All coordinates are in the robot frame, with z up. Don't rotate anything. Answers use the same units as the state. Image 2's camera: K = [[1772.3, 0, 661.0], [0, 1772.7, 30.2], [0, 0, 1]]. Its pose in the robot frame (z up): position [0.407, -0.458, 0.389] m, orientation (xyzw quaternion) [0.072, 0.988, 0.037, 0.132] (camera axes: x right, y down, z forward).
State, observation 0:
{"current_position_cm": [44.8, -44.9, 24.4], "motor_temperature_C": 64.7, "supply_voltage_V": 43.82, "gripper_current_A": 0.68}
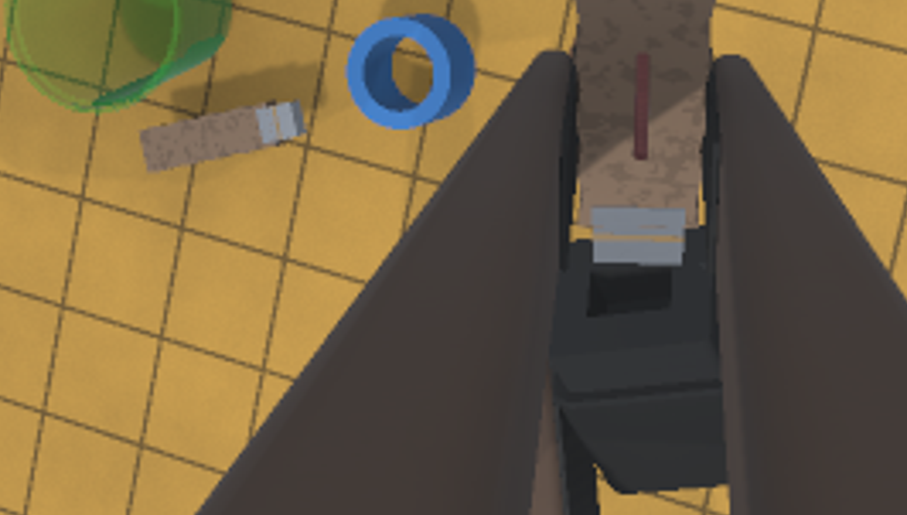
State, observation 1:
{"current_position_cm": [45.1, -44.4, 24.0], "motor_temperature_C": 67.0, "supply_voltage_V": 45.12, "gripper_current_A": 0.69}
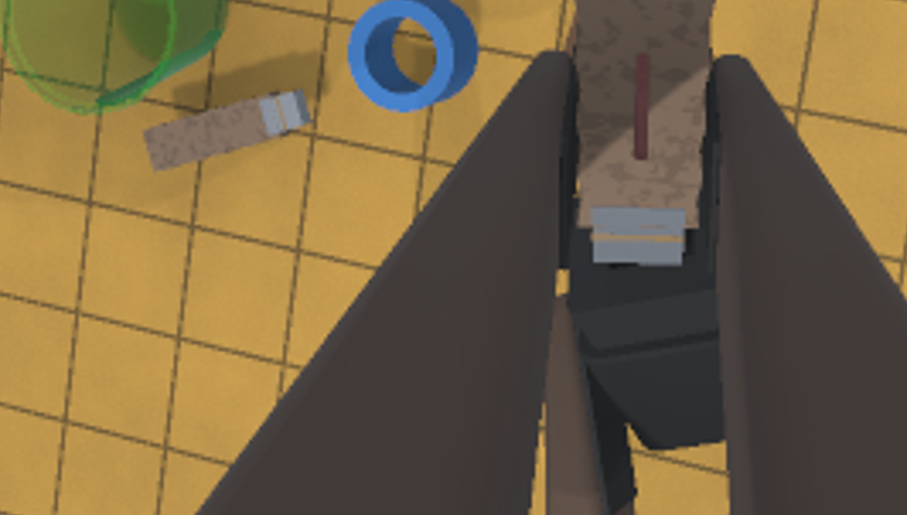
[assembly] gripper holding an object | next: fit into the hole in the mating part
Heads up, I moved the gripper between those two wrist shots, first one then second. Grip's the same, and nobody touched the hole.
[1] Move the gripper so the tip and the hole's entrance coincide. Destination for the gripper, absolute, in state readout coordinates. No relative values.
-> [45.1, -44.3, 23.5]
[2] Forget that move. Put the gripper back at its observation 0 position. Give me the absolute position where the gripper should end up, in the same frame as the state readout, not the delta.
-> [44.8, -44.9, 24.4]
